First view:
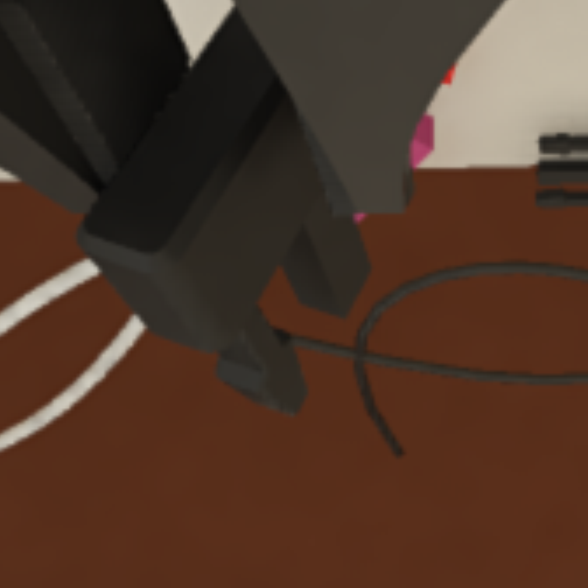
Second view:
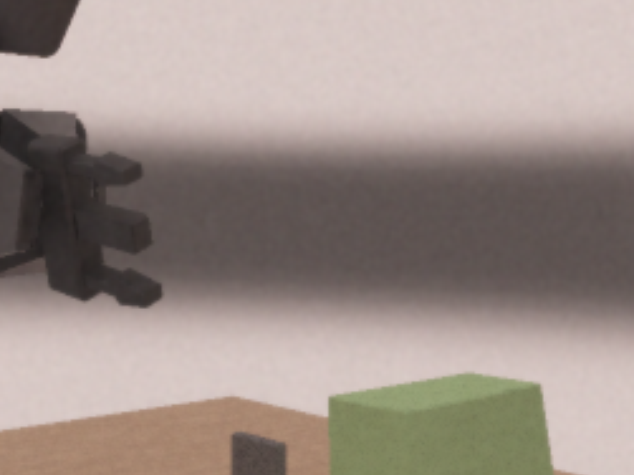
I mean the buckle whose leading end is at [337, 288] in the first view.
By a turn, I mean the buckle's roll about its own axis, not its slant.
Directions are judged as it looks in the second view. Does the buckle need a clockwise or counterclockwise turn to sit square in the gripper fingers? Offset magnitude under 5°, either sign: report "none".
Clockwise

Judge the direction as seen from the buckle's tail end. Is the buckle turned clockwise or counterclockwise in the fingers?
Clockwise

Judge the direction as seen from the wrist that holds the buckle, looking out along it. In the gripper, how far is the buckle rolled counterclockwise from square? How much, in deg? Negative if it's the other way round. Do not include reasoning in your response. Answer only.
-20.0
